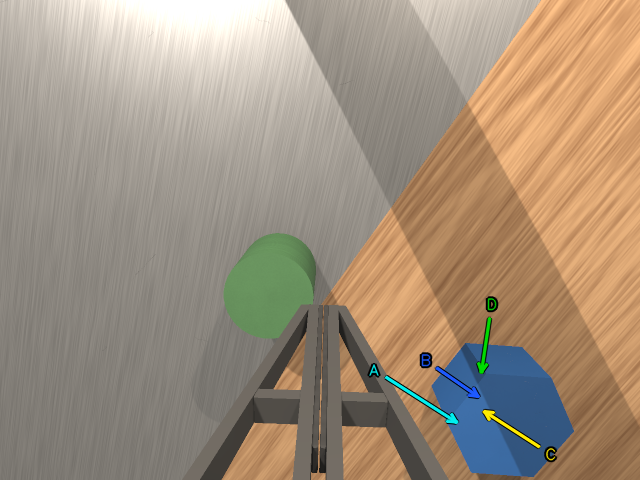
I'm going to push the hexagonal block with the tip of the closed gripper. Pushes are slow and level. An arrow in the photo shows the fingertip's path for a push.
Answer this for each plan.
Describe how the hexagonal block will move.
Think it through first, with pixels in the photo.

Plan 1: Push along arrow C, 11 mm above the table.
Center of mass: (497, 406)
Path: (538, 446) to (484, 411)
Looking along the push, its line passes 11 mm left of the center of mass.
Pushing on the left turns it clockwise.
Answer: It slides, and turns clockwise by about 35° (seen from above).
